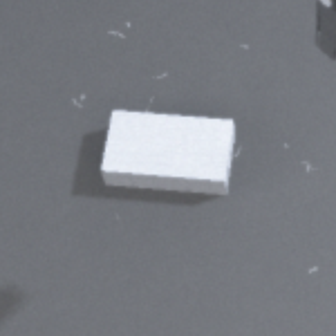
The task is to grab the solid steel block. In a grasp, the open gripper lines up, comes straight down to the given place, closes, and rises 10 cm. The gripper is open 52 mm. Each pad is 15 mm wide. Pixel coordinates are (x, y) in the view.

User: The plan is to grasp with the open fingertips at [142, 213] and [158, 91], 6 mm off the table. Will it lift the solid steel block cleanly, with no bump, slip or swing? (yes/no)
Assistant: yes
